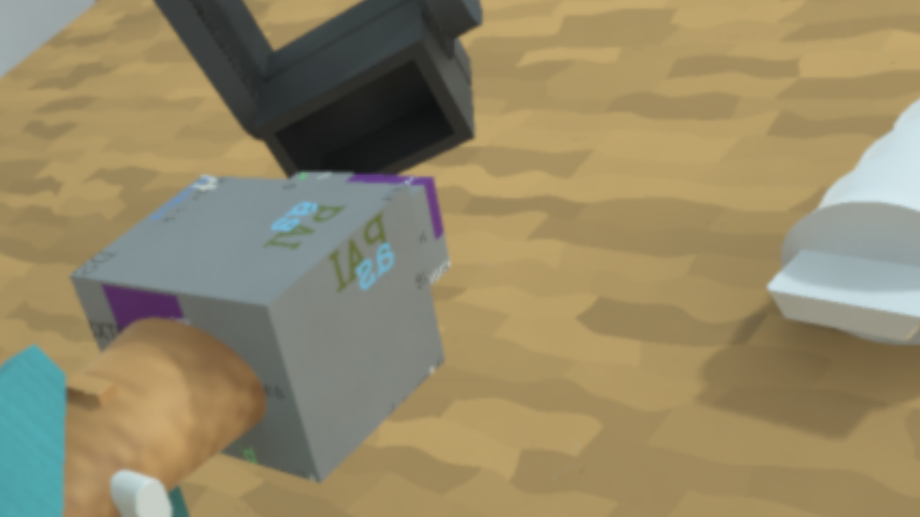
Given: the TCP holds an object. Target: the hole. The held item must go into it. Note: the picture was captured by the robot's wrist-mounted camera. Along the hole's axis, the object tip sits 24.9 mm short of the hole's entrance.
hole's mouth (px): [362, 133]
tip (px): [375, 215]
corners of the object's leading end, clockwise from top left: [304, 172], [433, 176], [450, 261], [325, 248]
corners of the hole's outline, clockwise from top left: [273, 133], [413, 58], [455, 133], [317, 200]
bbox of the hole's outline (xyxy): [273, 58, 455, 200]
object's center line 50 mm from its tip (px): [143, 414]
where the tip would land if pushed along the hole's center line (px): [379, 124]
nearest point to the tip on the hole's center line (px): [357, 224]
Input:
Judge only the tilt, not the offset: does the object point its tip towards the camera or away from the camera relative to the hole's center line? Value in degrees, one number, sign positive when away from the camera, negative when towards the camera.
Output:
-1.1
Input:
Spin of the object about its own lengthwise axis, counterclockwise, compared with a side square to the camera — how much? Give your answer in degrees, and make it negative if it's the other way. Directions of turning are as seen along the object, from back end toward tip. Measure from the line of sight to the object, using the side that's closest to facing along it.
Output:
-35.7
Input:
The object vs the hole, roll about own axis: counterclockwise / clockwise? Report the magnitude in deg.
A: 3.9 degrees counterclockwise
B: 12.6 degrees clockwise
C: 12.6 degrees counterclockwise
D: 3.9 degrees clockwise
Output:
B
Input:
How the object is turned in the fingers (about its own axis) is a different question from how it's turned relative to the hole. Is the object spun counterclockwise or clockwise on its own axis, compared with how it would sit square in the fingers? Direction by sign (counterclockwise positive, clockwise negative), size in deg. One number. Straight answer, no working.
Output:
-5.8
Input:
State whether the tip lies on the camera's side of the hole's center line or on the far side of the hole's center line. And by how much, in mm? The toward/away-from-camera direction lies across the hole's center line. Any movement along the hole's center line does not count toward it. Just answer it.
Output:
camera's side, 1.5 mm
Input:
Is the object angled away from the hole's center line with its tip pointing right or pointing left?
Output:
right
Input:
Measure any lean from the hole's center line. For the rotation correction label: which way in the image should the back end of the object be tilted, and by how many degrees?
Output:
Right, 33.0°
